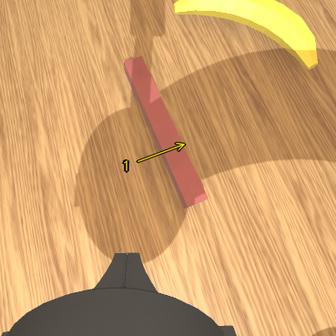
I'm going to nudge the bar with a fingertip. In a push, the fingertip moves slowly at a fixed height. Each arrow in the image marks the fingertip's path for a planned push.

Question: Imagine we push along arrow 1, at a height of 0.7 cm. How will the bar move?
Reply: It slides, and turns counterclockwise by about 20° (seen from above).
